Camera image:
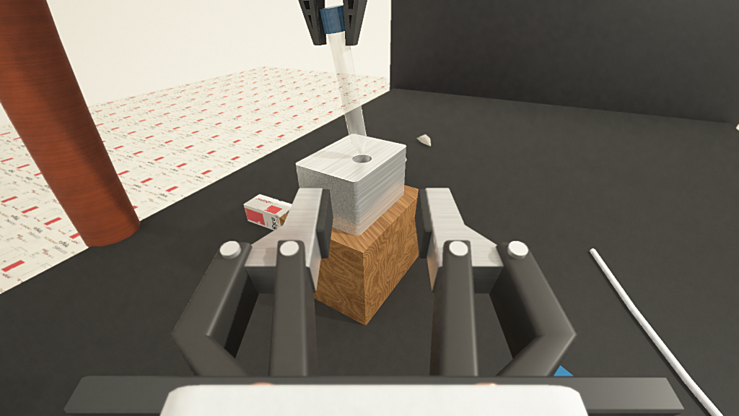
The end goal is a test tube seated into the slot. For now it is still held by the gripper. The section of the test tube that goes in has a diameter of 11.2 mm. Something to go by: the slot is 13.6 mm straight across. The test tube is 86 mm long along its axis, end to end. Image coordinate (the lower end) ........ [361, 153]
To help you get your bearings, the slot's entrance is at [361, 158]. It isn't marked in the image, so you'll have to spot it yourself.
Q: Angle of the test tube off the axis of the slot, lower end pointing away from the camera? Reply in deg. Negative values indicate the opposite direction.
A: 3

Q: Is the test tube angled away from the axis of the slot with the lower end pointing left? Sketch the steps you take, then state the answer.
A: Lower end at [361, 153]
50 mm back along its center line: [346, 77]
If it were straight, that would be at [358, 75]
The difference has a component of 12.1 px left
At about 1.67 px/mm, that's 12.1 / 1.67 = 7.2 mm
Its top leans asin(7.2 / 50) = 8° that way, so its lower end points right
So: No

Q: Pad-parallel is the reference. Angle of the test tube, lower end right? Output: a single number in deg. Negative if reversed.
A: 7

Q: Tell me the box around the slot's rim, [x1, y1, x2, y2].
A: [352, 154, 371, 162]

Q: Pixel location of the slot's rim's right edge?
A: [371, 158]

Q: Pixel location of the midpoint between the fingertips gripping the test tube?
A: [335, 45]

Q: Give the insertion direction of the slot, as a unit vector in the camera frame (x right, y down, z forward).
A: [0.01, 0.84, 0.55]

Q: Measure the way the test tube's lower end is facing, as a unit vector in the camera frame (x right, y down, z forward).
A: [0.15, 0.80, 0.58]

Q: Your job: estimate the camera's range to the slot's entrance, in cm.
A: 22.4 cm

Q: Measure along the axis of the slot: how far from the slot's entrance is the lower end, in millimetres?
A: 4.0 mm

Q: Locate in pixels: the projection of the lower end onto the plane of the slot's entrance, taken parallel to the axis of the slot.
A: [361, 158]
